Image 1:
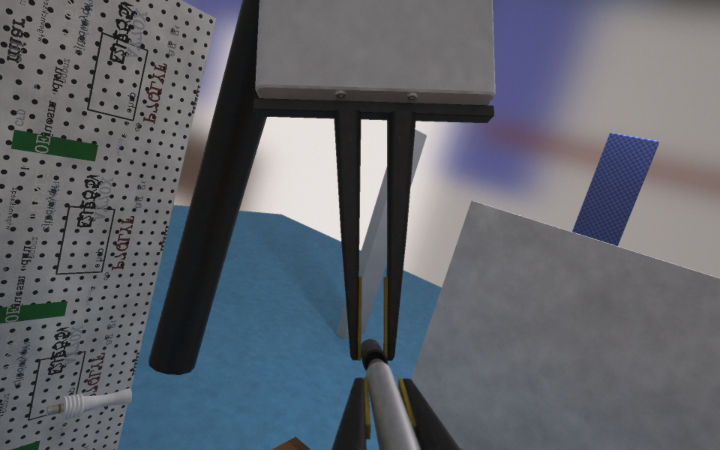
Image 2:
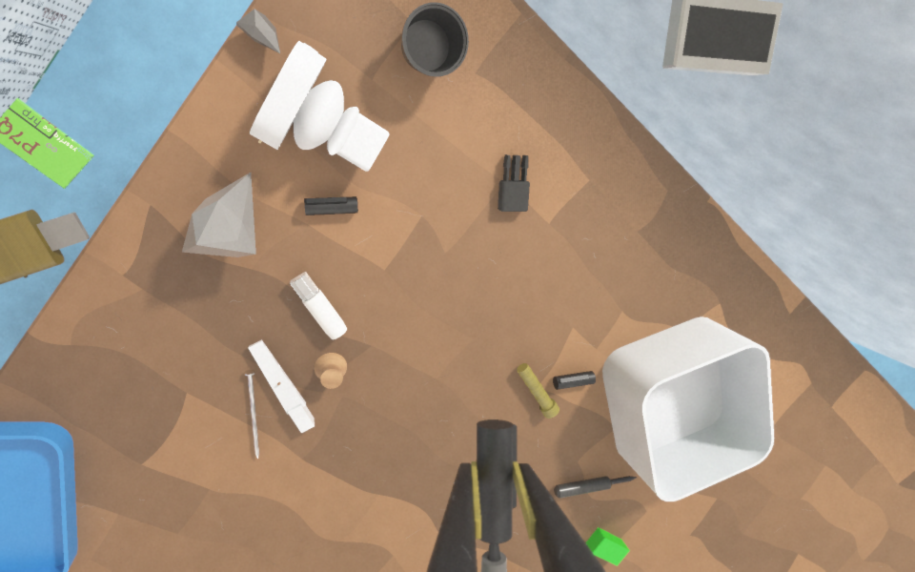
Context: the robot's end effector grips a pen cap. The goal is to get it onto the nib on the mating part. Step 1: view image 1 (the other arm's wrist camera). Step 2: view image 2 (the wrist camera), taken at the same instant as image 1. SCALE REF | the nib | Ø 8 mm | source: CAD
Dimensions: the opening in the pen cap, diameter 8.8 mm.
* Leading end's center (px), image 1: (375, 362)
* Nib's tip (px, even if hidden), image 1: (375, 363)
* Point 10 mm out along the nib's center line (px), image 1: (373, 356)
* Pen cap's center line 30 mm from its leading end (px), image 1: (370, 350)
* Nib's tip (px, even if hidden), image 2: (494, 540)
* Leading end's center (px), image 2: (494, 535)
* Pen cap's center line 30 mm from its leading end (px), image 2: (494, 432)
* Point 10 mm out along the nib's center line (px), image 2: (494, 508)
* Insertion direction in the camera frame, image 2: [0.00, 0.99, 0.13]
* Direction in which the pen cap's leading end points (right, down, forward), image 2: [-0.01, 1.00, 0.01]
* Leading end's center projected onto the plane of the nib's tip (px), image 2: (494, 540)
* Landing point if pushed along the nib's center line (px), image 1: (375, 363)
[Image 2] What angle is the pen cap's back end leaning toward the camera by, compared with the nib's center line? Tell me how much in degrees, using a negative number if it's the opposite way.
-6.8
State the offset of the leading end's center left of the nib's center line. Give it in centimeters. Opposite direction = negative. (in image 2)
0.00
